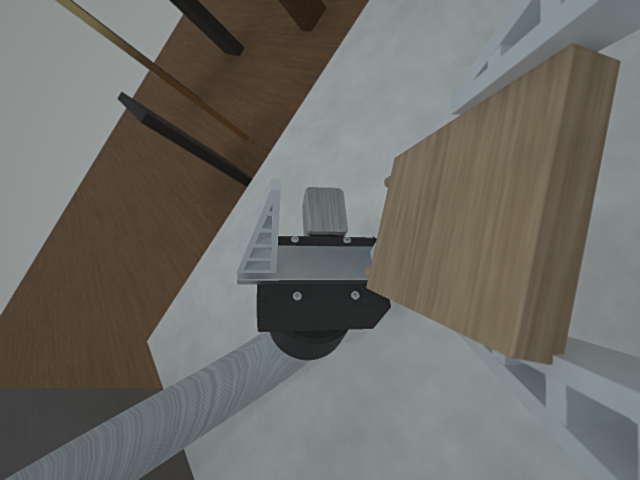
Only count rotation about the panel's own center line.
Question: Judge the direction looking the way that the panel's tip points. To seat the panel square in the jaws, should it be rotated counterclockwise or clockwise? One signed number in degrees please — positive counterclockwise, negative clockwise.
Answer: 13.6

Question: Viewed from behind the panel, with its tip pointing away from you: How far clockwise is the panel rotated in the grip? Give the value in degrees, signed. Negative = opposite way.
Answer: 13.6

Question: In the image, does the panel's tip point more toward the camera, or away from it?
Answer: away
